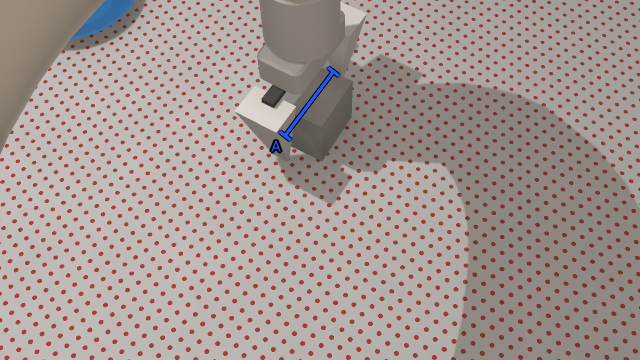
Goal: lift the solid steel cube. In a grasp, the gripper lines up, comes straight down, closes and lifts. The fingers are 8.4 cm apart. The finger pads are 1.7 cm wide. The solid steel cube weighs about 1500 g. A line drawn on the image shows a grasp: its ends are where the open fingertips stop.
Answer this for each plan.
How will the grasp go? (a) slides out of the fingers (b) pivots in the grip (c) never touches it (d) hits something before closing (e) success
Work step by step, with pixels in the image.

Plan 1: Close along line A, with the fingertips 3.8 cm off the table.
Open fingertips: (285, 135) and (333, 71)
Way in: clear.
The fingers overlap it by 1.9 cm from their tips.
Width at the pads: 5.7 cm
Once gripped, the pads press on it head-on.
Weight: about 1500 g
Center of mass: (310, 109), 0.1 cm horizontally from the middle of where it's gripped
The pads can hold that.
Answer: e
